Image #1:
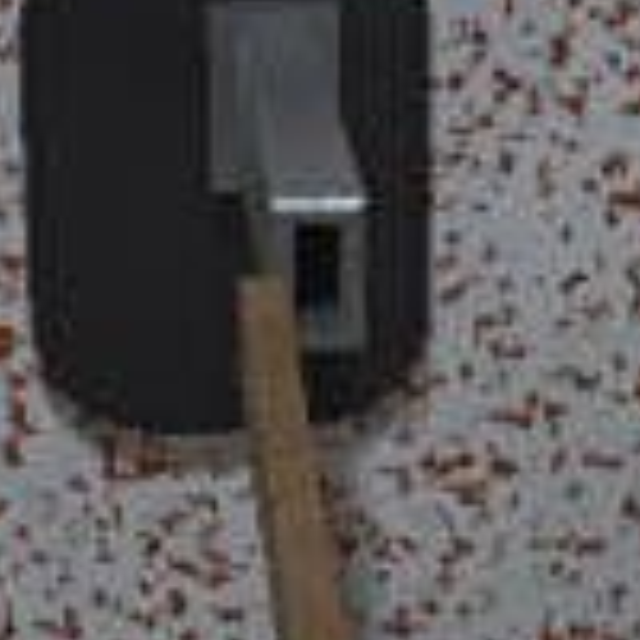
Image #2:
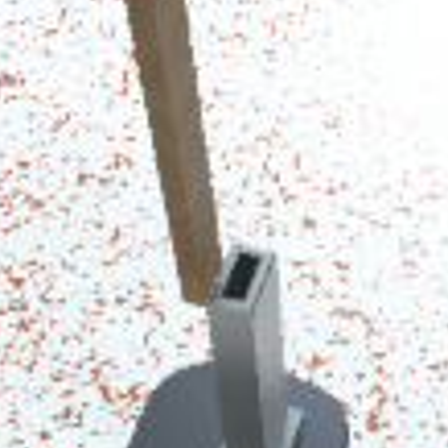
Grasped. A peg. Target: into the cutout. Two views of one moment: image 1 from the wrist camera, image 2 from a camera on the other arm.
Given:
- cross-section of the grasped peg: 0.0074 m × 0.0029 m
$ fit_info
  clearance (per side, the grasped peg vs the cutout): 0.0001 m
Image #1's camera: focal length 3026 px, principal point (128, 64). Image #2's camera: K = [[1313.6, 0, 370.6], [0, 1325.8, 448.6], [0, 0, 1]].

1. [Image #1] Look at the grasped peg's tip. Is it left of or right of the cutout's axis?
left
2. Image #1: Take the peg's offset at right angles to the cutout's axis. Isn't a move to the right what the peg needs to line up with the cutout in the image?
Yes
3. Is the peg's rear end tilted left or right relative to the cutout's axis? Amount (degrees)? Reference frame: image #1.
1° left
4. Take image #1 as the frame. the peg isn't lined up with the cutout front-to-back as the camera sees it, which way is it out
back, away from the camera
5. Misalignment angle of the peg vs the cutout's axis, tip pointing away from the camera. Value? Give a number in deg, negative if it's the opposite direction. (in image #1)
-1
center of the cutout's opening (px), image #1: (319, 277)
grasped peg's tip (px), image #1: (262, 330)
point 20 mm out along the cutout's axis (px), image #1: (348, 396)
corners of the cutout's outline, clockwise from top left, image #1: (294, 224), (342, 222), (343, 330), (296, 332)
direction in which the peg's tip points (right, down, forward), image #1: [-0.02, -0.31, 0.95]
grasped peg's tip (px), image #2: (203, 282)
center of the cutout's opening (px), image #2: (241, 276)
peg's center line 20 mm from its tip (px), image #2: (184, 170)
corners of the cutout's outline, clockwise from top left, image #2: (239, 251), (262, 256), (244, 302), (220, 296)
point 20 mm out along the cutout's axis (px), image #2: (230, 163)
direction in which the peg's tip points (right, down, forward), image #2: [0.00, 0.51, 0.86]
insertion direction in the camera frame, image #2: [-0.02, 0.53, 0.85]
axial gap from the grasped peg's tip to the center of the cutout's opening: 1.2 mm
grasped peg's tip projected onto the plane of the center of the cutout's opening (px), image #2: (204, 288)
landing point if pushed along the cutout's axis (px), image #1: (260, 324)
